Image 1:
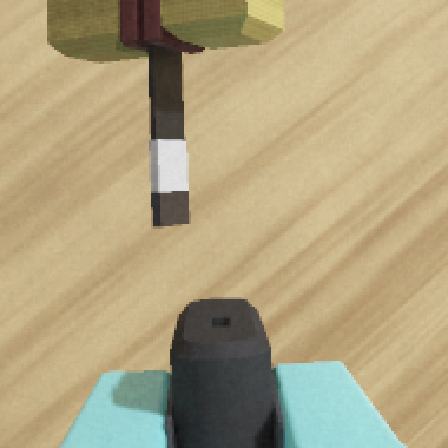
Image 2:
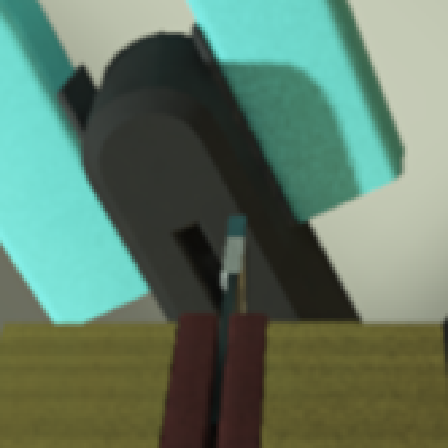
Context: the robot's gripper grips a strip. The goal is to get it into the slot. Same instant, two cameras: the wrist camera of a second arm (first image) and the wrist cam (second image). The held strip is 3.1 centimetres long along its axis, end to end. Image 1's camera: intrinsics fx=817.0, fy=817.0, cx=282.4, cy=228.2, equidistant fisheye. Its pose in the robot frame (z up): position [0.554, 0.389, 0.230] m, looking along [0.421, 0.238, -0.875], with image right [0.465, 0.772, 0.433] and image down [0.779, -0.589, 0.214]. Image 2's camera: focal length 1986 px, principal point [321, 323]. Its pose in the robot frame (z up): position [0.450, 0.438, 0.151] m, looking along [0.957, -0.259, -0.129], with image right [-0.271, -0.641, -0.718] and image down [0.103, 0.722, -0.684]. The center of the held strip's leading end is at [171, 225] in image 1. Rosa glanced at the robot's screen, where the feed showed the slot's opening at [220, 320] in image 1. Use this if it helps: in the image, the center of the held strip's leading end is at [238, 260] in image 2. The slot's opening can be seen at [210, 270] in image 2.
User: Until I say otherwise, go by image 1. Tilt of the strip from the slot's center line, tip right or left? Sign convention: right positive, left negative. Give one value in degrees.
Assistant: 0
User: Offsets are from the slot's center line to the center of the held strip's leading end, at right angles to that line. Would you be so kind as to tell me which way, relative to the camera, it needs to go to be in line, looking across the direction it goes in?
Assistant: Away from the camera
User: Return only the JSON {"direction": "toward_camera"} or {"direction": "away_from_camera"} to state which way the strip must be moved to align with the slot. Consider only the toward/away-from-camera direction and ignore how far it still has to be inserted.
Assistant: {"direction": "away_from_camera"}
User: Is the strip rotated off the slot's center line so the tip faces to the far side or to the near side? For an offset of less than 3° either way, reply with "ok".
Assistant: ok
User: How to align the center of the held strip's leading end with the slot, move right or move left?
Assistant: Right
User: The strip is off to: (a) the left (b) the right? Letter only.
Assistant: a
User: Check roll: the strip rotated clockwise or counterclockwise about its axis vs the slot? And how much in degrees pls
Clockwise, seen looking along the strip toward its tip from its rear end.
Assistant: 26° clockwise
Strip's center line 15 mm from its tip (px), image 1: [166, 98]
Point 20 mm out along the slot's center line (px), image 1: [213, 159]
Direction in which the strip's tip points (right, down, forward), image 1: [0.04, 1.00, 0.06]
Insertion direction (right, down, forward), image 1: [0.04, 1.00, 0.06]
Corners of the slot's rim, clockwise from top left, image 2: [175, 234], [198, 223], [244, 305], [221, 315]
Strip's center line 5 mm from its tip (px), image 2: [235, 289]
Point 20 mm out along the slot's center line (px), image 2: [195, 386]
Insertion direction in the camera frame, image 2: [0.00, -0.43, 0.90]
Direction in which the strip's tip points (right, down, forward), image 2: [0.00, -0.43, 0.90]
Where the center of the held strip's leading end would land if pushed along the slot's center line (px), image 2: [244, 196]
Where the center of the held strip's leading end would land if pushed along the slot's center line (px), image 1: [176, 328]
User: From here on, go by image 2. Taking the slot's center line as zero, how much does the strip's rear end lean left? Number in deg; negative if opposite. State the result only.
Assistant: 0
